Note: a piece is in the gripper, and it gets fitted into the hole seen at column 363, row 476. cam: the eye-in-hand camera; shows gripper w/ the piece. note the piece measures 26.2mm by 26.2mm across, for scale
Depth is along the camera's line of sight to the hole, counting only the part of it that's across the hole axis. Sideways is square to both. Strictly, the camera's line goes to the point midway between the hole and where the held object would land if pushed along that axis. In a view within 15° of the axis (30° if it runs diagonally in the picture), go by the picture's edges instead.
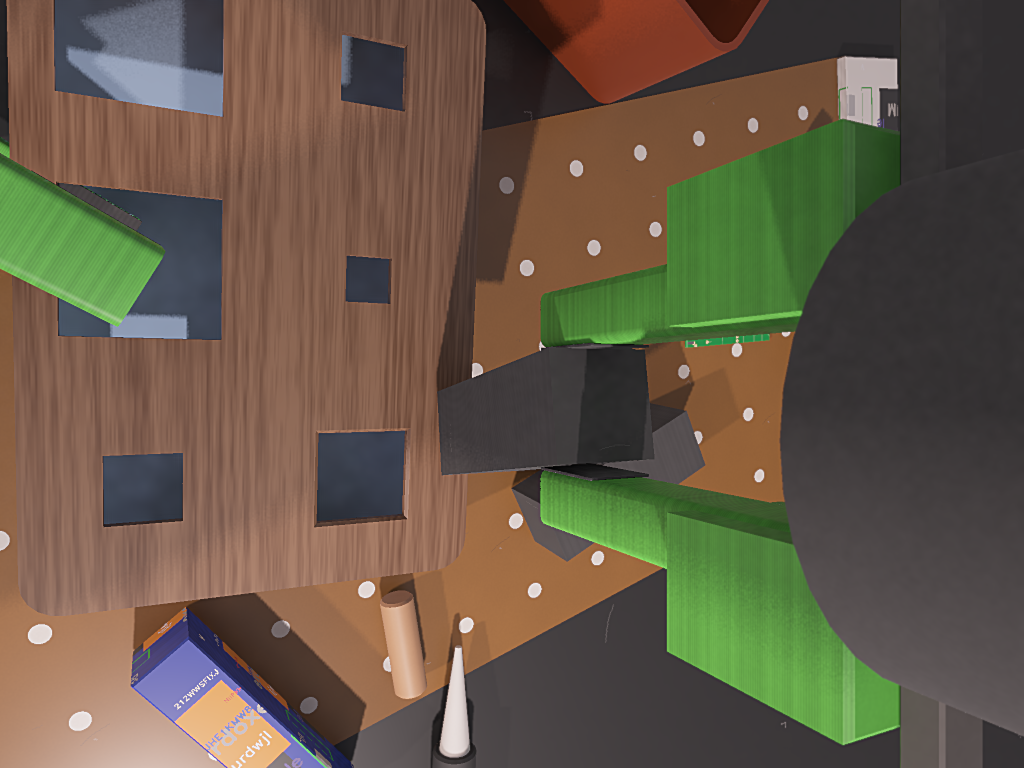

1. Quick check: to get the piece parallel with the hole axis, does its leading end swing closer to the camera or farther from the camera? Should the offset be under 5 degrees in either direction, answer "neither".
closer
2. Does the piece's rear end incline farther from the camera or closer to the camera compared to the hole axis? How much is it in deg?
closer, 8 degrees
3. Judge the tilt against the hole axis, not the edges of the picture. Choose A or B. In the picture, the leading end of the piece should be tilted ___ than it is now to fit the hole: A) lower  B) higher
B
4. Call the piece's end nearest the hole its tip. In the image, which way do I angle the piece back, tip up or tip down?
Tip up
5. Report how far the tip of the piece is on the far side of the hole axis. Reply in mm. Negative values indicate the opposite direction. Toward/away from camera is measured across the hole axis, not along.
22.7
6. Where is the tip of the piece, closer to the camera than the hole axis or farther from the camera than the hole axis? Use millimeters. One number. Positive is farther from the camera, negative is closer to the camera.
22.7
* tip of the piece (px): x=477, y=431
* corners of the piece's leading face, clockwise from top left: x=437, y=391, x=511, y=391, x=517, y=470, x=441, y=475
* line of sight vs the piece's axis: 23 degrees
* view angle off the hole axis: 20 degrees
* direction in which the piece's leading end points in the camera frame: [-0.43, 0.15, 0.89]
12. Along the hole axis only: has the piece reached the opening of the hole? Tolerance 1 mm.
no
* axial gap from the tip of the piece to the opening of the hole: 7.3 mm
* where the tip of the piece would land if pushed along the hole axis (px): x=469, y=428
